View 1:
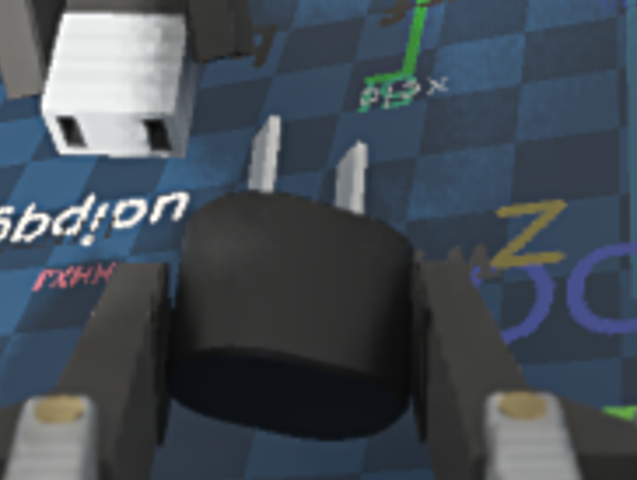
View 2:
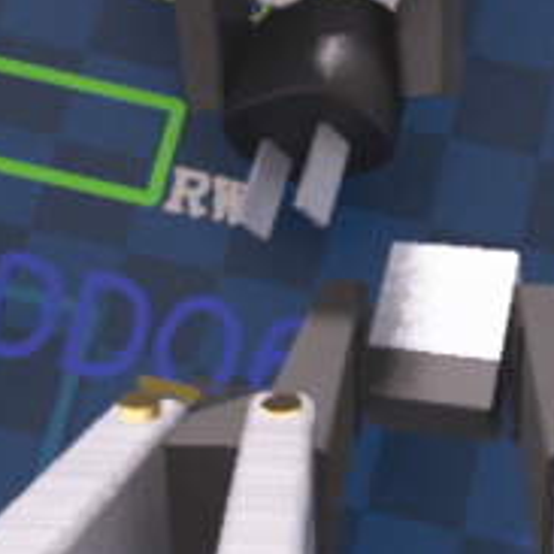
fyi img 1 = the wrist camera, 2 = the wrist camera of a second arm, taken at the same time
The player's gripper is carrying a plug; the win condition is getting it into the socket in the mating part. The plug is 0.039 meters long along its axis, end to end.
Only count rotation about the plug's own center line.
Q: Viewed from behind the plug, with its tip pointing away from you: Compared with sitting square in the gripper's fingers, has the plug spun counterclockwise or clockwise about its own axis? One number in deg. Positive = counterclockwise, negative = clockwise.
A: -22

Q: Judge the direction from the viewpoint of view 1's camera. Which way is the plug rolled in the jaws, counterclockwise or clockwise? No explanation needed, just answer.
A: Clockwise

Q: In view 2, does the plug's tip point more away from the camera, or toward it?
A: Toward

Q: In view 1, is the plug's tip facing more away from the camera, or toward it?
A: Away
